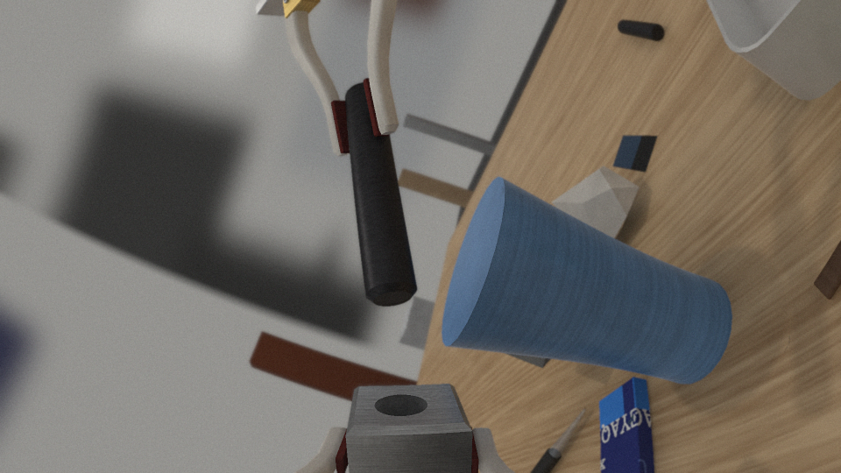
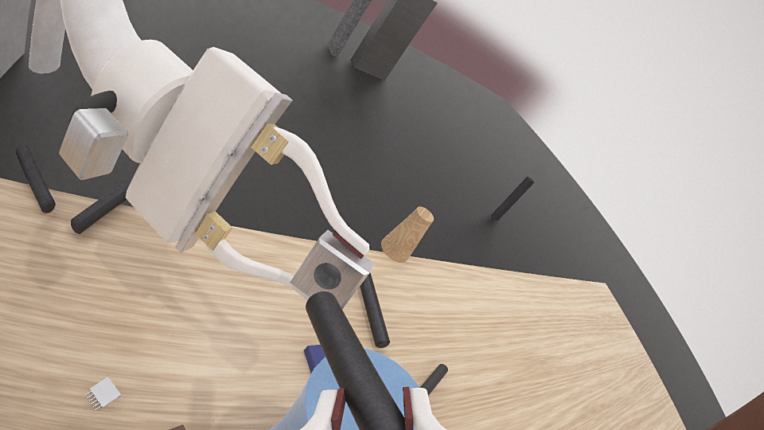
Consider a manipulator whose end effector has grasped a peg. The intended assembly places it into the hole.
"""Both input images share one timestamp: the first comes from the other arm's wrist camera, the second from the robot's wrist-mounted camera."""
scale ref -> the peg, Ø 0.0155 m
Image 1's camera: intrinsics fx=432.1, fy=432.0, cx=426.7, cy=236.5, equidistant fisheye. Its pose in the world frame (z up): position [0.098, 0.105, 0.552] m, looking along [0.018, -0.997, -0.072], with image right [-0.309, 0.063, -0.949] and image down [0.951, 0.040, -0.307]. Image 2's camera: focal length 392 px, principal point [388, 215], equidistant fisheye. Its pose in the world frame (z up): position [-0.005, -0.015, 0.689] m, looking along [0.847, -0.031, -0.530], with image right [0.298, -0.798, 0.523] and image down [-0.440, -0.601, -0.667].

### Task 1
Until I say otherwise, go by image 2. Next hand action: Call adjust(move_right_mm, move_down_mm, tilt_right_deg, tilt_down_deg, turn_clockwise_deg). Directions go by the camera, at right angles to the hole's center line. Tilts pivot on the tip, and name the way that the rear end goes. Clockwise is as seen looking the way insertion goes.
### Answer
adjust(-4.9, -1.4, -30, -12, 0)
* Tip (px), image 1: [392, 299]
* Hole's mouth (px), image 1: [401, 404]
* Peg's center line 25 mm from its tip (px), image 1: [381, 226]
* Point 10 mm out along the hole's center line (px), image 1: [400, 374]
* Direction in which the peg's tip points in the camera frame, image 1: [0.18, 0.86, -0.48]
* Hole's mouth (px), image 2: [327, 276]
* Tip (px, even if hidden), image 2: [320, 302]
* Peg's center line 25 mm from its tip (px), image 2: [335, 335]
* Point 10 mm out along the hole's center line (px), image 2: [322, 282]
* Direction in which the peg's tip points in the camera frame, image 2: [-0.40, -0.38, 0.83]
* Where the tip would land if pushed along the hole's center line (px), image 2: [335, 279]
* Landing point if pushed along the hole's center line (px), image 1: [395, 398]
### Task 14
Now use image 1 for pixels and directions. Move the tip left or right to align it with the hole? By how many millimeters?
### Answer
1.7 mm right
